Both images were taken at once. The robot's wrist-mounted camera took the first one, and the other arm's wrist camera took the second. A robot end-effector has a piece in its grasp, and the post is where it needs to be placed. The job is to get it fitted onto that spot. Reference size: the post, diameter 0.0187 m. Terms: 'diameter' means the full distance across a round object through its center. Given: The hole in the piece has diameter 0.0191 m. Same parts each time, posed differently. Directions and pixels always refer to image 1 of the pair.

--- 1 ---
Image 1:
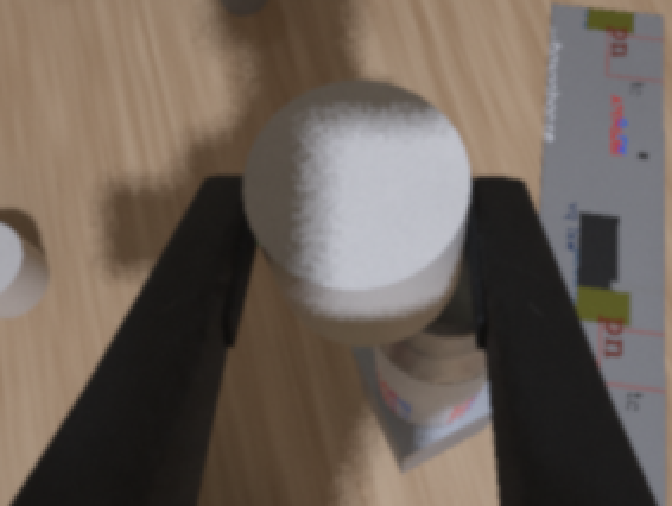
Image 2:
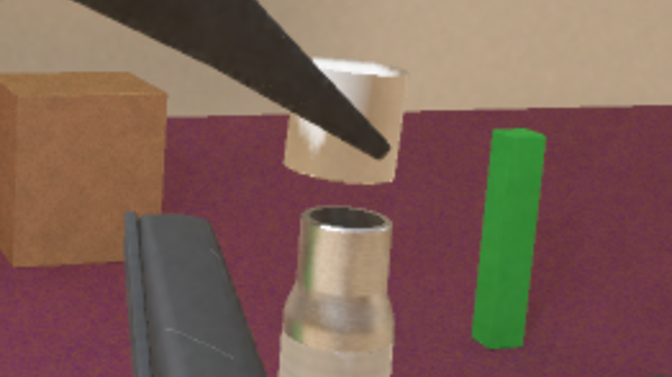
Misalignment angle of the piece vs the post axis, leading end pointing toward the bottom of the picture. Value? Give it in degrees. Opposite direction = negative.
3

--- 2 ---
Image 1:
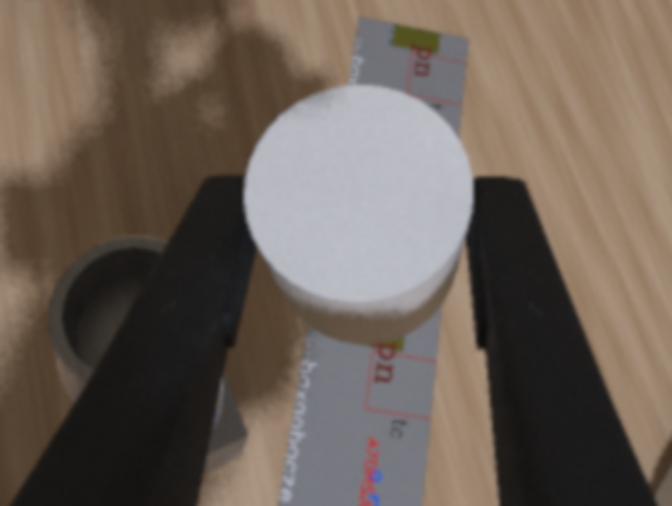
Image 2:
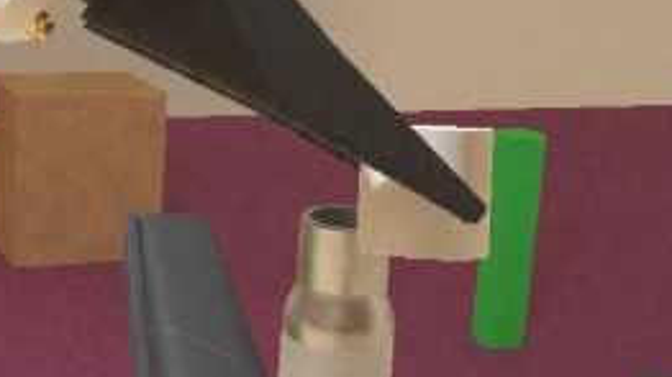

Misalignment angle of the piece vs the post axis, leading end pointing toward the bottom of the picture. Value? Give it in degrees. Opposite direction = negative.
0

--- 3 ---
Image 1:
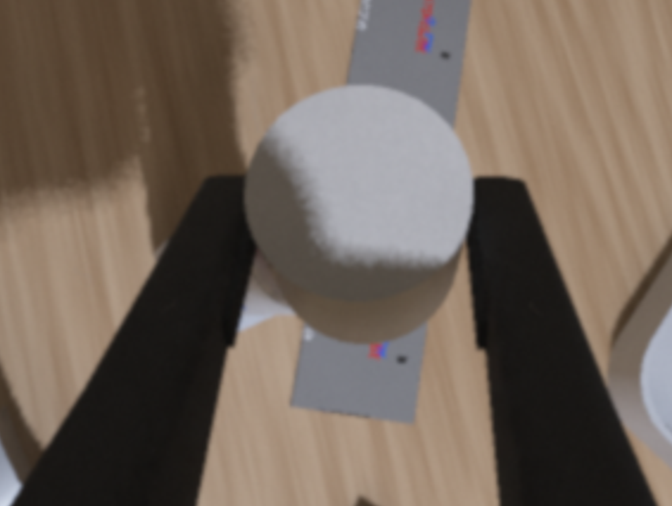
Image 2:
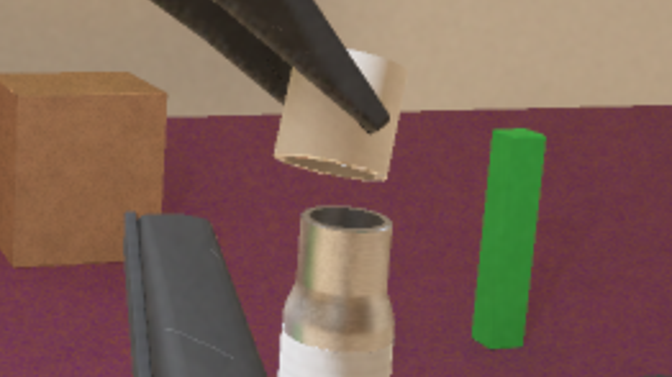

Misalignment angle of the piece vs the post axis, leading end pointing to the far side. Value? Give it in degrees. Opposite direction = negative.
14
